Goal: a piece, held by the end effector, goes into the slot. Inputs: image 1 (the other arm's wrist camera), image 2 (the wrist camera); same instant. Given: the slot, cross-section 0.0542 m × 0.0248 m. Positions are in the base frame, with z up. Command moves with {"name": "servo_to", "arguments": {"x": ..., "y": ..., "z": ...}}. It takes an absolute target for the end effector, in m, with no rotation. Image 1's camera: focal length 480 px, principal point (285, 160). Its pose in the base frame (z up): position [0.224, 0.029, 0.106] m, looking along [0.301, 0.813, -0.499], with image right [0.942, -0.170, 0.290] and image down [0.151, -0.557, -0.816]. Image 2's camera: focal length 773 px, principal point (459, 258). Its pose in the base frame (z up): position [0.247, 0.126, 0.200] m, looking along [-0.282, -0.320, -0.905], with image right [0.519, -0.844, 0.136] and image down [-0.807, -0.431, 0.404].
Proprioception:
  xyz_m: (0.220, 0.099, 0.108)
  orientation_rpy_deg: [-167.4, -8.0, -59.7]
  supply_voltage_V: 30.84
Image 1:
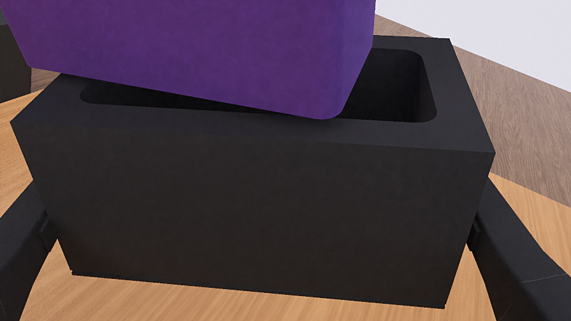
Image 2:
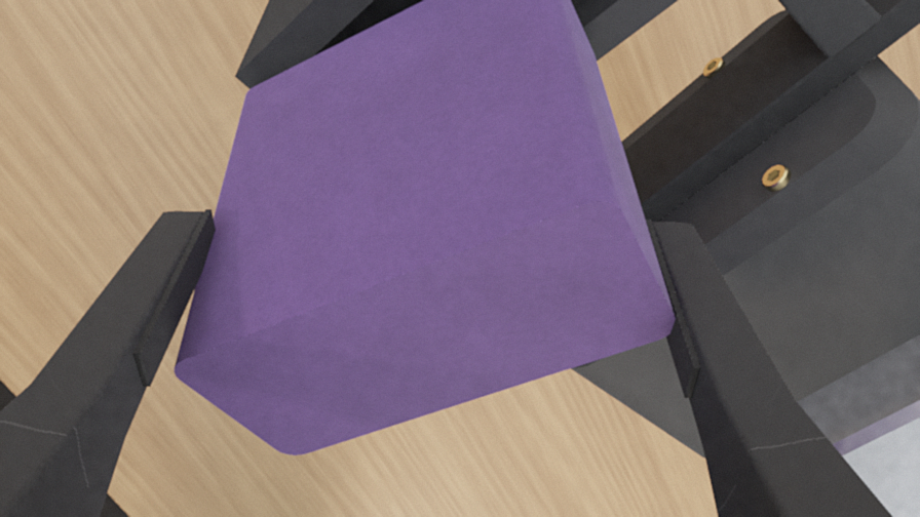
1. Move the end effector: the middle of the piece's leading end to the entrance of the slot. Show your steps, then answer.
Now at (0.220, 0.099, 0.108)
Move by (0.011, -0.002, -0.001)
x: 0.220 + 0.011 = 0.231
y: 0.099 - 0.002 = 0.097
z: 0.108 - 0.001 = 0.107
Answer: {"name": "servo_to", "arguments": {"x": 0.231, "y": 0.097, "z": 0.107}}
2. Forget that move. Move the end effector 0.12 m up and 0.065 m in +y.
{"name": "servo_to", "arguments": {"x": 0.220, "y": 0.164, "z": 0.228}}
